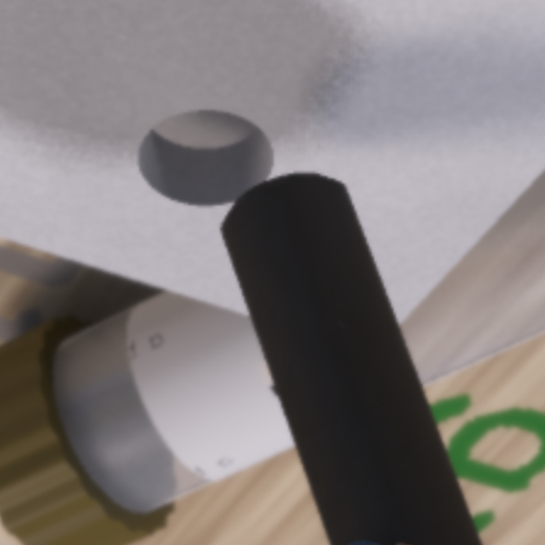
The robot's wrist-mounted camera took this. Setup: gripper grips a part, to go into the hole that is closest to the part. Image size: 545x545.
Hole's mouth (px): (206, 159)
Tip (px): (279, 197)
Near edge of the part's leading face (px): (284, 174)
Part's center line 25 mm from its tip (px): (384, 485)
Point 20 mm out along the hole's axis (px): (211, 343)
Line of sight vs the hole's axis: 44°
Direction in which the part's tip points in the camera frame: [-0.36, -0.88, 0.32]
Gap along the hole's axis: 8 mm
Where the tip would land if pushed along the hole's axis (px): (274, 127)
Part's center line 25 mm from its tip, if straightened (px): (297, 454)

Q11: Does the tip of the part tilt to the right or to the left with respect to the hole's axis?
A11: Left

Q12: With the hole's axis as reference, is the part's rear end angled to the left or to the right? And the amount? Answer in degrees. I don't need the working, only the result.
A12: Right, 15°

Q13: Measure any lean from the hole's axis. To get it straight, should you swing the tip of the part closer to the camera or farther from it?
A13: farther

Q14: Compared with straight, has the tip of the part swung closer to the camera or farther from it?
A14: closer

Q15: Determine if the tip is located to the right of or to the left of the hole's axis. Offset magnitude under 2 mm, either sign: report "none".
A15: Right

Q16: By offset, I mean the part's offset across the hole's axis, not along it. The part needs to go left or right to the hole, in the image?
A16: Left

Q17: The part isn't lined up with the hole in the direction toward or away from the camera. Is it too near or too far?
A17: Too near

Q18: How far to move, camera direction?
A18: 3 mm away from the camera.
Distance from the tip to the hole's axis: 7 mm
